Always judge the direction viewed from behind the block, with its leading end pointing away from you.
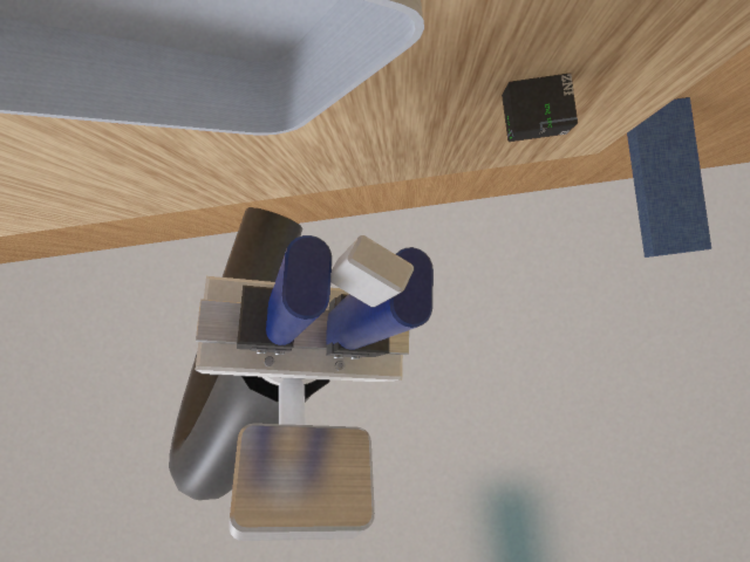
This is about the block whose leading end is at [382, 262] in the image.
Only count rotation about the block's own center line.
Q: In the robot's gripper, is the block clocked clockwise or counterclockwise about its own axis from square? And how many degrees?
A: counterclockwise, 25 degrees
